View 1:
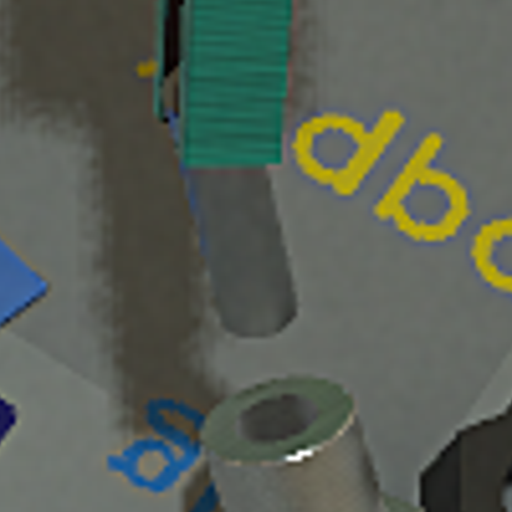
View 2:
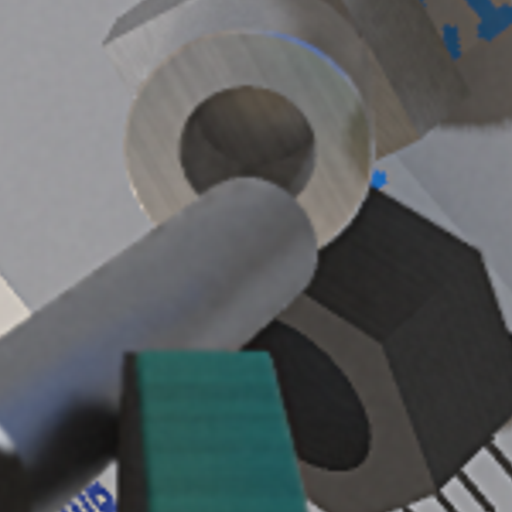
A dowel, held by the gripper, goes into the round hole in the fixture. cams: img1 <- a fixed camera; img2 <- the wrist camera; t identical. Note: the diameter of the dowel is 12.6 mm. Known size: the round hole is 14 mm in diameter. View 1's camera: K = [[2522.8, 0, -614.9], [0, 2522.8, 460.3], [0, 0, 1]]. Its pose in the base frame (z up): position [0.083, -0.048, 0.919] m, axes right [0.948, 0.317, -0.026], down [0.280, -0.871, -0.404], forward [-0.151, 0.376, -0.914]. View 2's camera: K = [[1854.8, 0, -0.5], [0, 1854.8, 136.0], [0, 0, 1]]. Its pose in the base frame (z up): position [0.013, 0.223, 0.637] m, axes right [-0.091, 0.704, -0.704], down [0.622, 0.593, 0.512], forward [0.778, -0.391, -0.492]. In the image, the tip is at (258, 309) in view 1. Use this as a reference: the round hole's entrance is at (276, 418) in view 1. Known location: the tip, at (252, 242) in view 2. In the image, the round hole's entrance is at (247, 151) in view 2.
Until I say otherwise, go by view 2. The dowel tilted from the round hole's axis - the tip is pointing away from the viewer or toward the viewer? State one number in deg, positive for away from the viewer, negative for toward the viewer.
-3
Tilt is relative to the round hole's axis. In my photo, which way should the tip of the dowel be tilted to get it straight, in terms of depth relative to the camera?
Away from the camera
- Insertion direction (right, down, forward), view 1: [0.40, 0.80, 0.44]
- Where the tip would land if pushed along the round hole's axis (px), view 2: (264, 175)
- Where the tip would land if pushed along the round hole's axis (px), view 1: (288, 409)
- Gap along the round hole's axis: 20.4 mm
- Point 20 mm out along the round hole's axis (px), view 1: (246, 321)
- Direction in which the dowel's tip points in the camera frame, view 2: [0.50, -0.26, 0.83]
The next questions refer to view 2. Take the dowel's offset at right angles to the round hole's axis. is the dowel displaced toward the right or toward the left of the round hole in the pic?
toward the right
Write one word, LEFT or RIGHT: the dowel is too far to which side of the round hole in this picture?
RIGHT
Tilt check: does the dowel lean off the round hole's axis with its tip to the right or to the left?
Right
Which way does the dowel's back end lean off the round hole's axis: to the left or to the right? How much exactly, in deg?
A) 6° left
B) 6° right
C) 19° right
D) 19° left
D
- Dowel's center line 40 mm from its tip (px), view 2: (46, 408)
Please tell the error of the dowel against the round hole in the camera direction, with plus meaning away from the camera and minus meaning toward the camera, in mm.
+2.2 mm
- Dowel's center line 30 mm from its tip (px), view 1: (229, 189)
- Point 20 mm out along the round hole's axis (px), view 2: (234, 215)
